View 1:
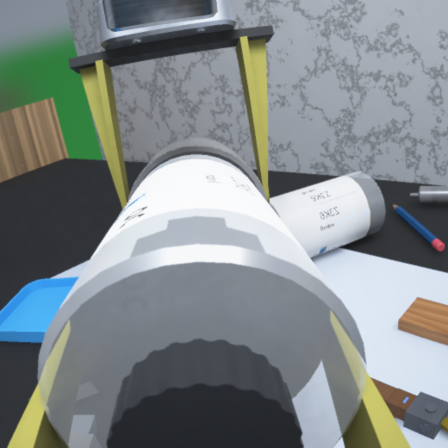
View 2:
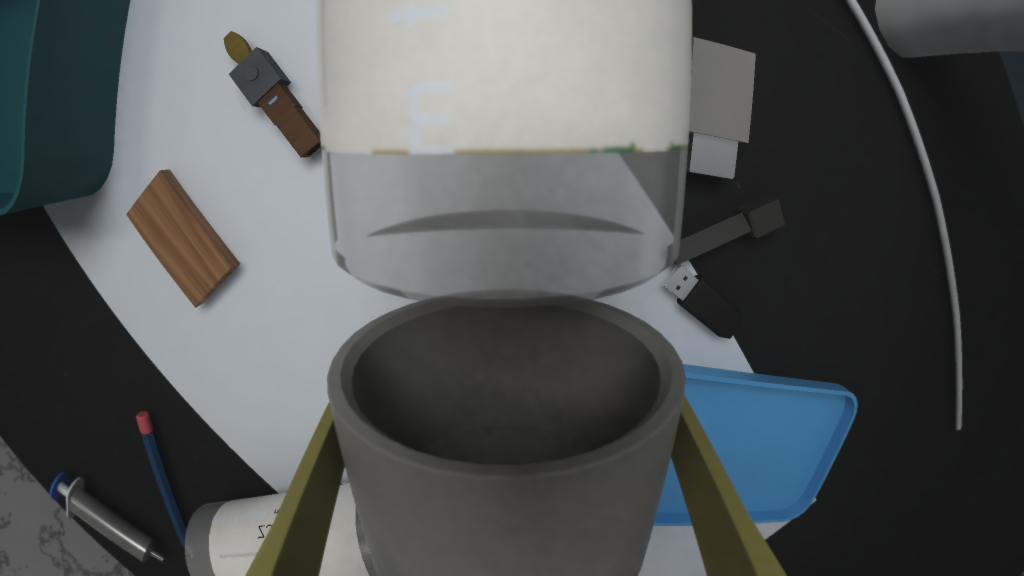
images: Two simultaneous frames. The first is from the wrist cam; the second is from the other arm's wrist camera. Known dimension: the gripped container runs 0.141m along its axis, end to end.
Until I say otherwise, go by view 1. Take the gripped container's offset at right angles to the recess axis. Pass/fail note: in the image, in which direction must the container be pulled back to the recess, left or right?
Right

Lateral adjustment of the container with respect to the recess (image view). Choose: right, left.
Right

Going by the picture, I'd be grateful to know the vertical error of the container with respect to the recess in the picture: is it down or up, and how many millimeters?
Up, 5.2 mm

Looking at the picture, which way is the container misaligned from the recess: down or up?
Up
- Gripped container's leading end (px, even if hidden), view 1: (196, 220)
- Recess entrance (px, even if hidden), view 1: (197, 217)
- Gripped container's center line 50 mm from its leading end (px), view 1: (197, 258)
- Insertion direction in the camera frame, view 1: [-0.02, -0.22, 0.98]
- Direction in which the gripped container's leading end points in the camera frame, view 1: [-0.02, -0.22, 0.98]
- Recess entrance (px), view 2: (505, 354)
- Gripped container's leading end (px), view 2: (505, 243)
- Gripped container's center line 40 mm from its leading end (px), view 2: (504, 17)
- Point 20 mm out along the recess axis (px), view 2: (505, 263)
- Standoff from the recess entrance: 25.6 mm
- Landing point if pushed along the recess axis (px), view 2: (506, 366)
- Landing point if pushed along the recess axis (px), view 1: (196, 207)

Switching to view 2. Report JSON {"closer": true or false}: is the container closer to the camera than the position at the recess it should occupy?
{"closer": true}
